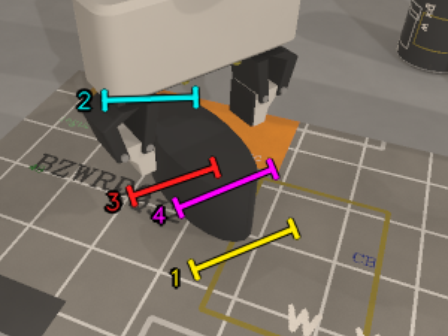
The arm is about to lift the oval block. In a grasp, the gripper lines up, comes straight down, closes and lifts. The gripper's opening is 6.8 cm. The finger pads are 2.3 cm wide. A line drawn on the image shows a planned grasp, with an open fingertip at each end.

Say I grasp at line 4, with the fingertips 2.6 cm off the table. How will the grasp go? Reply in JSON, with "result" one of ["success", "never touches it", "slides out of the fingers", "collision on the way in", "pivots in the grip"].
{"result": "success"}
